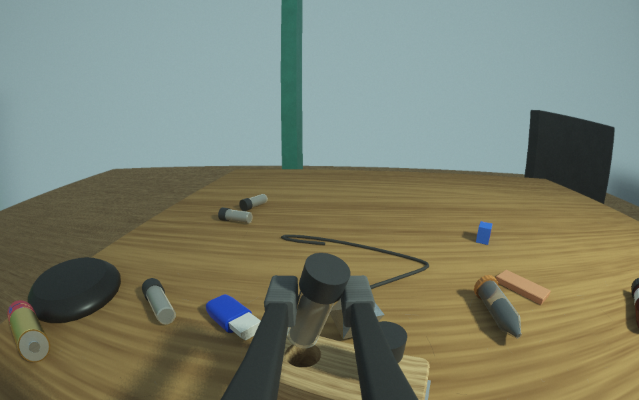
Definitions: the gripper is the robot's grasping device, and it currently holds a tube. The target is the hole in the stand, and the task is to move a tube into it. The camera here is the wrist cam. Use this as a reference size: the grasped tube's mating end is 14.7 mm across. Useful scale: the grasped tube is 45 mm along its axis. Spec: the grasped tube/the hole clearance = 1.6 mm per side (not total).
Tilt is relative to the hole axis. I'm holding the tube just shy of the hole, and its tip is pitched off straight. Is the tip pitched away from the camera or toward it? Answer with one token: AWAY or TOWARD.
AWAY
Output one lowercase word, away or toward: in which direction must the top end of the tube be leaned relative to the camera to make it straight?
away
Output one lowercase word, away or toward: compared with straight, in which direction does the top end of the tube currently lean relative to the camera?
toward
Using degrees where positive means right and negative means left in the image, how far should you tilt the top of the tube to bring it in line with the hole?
-14°
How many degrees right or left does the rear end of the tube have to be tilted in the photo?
14° left.
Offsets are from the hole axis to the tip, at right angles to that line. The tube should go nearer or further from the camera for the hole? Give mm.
Nearer, 1.1 mm.
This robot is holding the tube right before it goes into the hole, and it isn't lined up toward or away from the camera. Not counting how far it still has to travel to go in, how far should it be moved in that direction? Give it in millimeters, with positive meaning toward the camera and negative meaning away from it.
+1.1 mm
